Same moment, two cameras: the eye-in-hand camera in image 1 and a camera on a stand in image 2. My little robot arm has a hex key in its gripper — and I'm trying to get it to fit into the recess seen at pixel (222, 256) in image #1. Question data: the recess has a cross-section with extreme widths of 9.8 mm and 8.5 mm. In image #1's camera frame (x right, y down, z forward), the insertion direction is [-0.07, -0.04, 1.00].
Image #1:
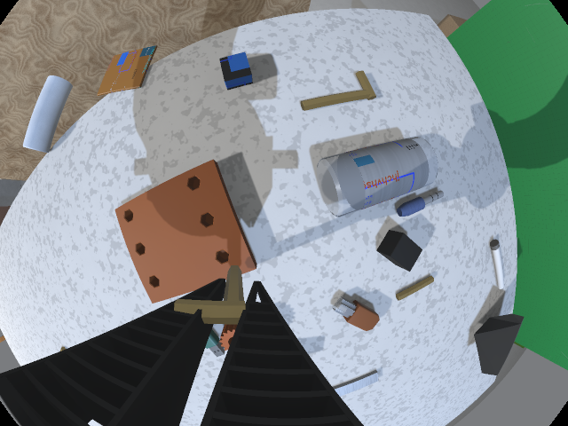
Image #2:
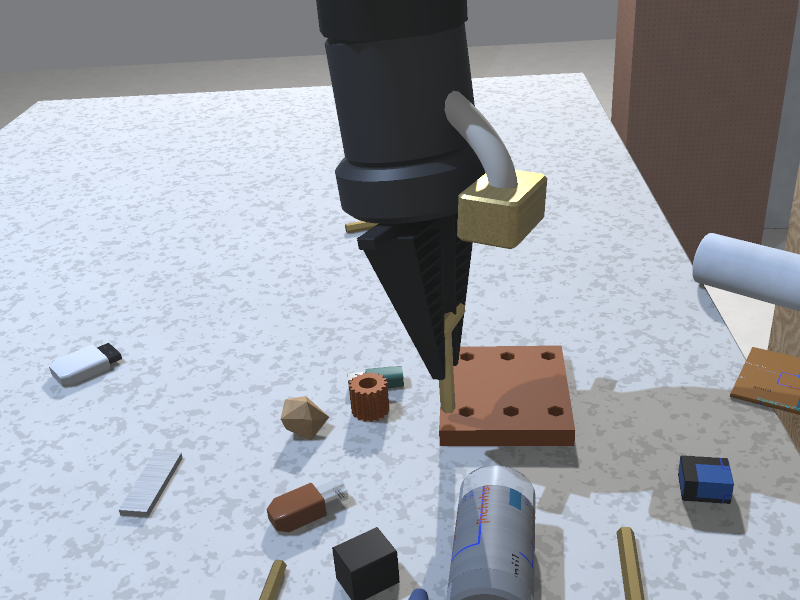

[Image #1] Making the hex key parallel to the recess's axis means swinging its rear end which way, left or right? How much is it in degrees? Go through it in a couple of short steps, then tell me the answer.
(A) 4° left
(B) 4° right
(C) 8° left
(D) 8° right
Tip at [234, 271]
50 mm back along its center line: [233, 300]
If it were straight, that would be at [218, 304]
The difference has a component of 15.8 px right
At about 2.25 px/mm, that's 15.8 / 2.25 = 7.0 mm
Its rear end leans asin(7.0 / 50) = 8° that way, so its tip points left
Answer: C
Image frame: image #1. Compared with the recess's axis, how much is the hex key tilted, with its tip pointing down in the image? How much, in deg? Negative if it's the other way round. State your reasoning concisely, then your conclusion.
Tip at [234, 271]
50 mm back along its center line: [233, 300]
If it were straight, that would be at [218, 304]
The difference has a component of 4.9 px up in the image
At about 2.04 px/mm, that's 4.9 / 2.04 = 2.4 mm
Its rear end leans asin(2.4 / 50) = 3° that way, so its tip points down in the image
Answer: 3
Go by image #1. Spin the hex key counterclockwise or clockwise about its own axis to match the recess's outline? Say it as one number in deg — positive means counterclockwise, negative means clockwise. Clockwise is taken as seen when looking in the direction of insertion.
23
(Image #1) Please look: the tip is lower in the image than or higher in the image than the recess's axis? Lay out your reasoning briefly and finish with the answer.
Tip at [234, 271], recess at [222, 256]
Gap along the axis ≈ 6.0 mm
Pushed straight in, it lands at [236, 268]
Its miss has a component of 11.4 px down in the image
Scale that way ≈ 1.41 px/mm
Offset = 11.4 / 1.41 = 8.1 mm
Answer: Lower
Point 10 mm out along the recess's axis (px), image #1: [219, 260]
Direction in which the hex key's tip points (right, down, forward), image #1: [-0.21, 0.01, 0.98]
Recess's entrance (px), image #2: [466, 411]
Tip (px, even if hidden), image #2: [448, 409]
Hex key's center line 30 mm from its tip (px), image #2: [445, 372]
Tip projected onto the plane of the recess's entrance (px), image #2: [448, 417]
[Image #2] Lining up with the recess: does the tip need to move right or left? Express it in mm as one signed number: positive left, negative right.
-11.1
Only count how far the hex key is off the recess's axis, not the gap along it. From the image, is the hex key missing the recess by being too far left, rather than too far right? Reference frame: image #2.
Yes
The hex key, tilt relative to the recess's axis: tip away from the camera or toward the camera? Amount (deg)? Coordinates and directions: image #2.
Away, 8°
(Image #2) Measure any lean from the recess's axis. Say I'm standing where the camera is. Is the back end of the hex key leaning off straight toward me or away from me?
Toward
